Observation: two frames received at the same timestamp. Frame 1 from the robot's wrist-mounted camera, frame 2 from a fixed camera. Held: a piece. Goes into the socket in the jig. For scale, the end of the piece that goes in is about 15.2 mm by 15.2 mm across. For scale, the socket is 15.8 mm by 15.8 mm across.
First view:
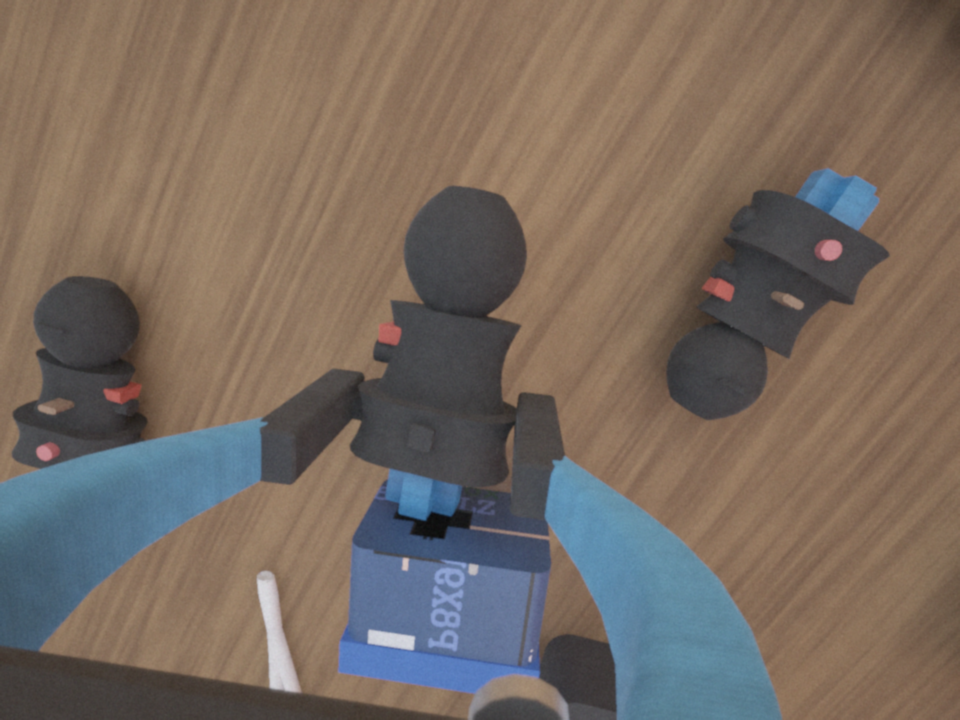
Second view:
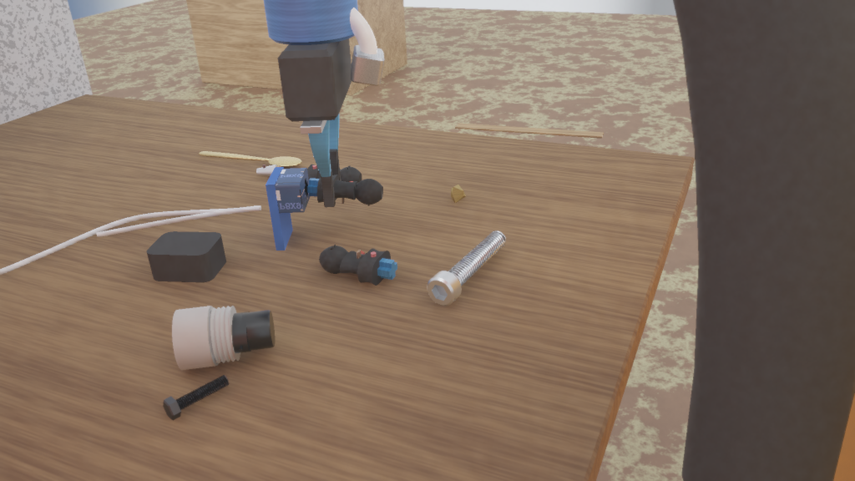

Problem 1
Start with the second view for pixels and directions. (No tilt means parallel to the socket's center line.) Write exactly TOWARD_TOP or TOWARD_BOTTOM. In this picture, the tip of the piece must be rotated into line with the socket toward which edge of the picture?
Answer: TOWARD_BOTTOM

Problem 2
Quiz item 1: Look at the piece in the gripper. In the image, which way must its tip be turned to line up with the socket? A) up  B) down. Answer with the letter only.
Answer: B

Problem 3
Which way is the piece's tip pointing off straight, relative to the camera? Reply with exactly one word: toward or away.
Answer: away

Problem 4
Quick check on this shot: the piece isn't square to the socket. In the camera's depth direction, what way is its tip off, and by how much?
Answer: Away from the camera, 2°

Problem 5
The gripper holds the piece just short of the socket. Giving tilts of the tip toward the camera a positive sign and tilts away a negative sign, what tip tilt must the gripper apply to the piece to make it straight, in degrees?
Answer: +2°

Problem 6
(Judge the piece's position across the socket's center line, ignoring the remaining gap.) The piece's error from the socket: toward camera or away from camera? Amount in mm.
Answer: Away from camera, 2.9 mm.
